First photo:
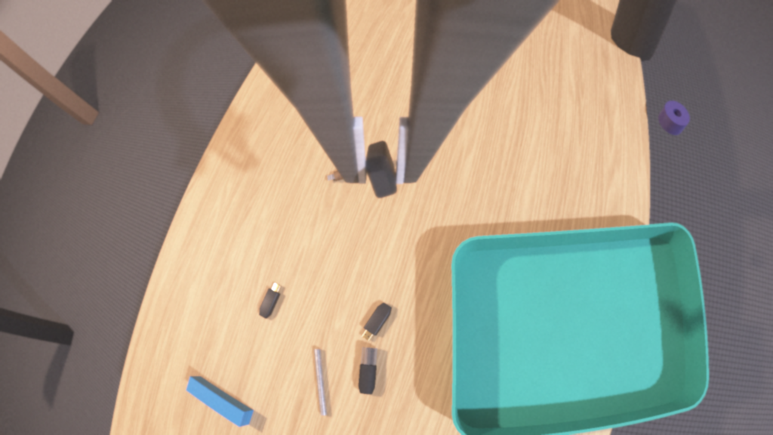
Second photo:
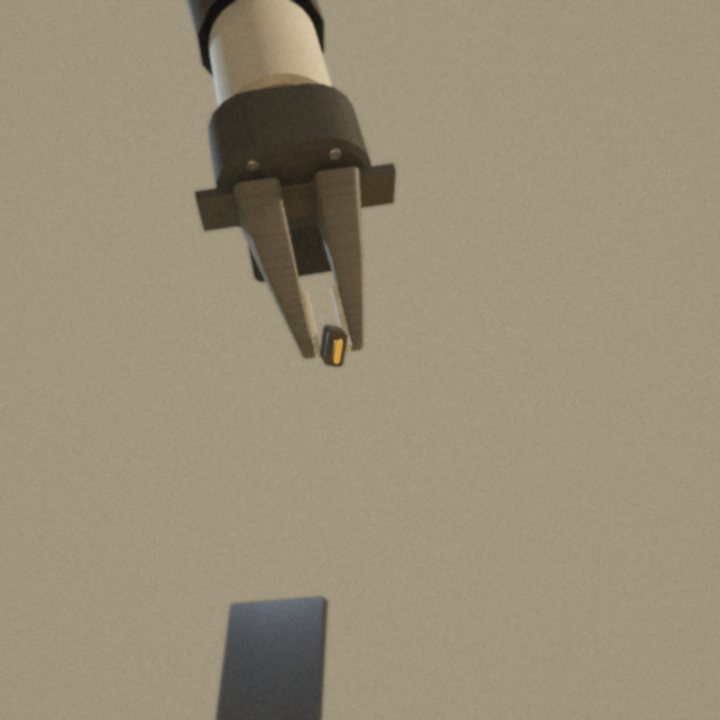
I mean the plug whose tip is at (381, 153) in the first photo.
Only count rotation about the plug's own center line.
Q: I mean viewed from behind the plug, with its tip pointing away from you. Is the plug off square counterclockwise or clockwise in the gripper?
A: counterclockwise
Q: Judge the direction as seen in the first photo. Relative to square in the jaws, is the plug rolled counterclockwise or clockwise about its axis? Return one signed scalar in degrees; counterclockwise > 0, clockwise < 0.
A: 18
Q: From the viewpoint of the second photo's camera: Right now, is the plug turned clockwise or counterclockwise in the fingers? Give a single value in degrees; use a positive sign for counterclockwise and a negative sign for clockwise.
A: -18
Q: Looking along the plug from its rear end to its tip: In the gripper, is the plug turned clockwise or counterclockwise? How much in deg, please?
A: counterclockwise, 18°
